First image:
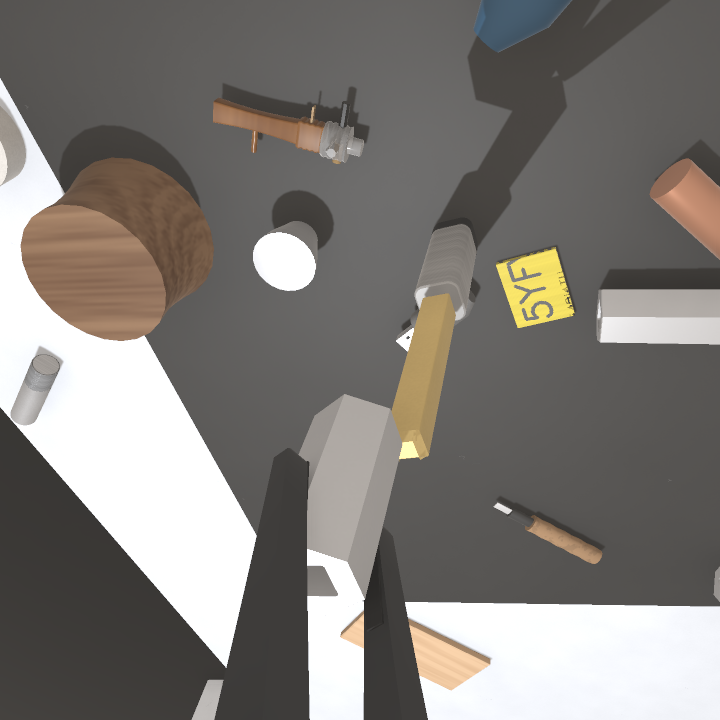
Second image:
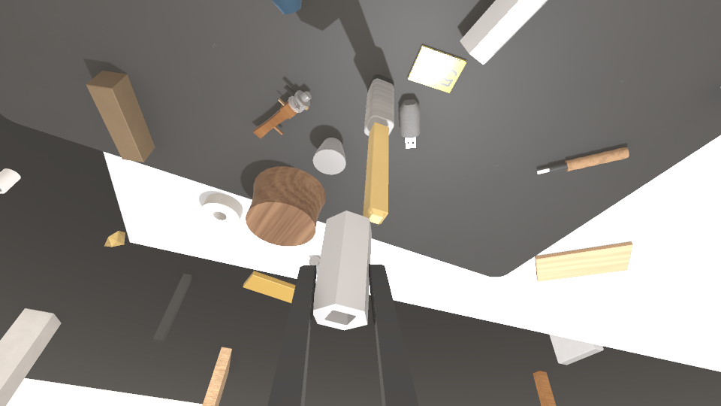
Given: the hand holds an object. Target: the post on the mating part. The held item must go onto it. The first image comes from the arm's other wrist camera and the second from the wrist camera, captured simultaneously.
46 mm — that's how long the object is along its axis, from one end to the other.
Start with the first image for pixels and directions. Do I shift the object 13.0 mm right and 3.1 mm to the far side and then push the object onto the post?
No. Roll the object 3° counterclockwise, as seen from its rear end. Then make that move, and guide it straight on.
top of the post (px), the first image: (405,450)
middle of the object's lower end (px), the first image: (358,428)
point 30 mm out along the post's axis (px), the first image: (383,544)
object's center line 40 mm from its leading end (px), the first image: (316,557)
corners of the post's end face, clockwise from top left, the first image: (386,440), (415,437), (424,459), (396,462)
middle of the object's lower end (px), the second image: (349,226)
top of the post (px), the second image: (375,219)
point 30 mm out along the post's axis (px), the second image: (372,275)
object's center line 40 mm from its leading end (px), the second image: (341,304)
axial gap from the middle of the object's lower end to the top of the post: 0.4 mm
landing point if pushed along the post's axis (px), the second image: (349,225)
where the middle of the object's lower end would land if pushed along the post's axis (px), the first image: (359,427)

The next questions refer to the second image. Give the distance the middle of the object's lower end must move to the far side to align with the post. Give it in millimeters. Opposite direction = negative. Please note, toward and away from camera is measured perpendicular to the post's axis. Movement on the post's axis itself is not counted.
-6.2

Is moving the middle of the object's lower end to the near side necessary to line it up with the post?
yes
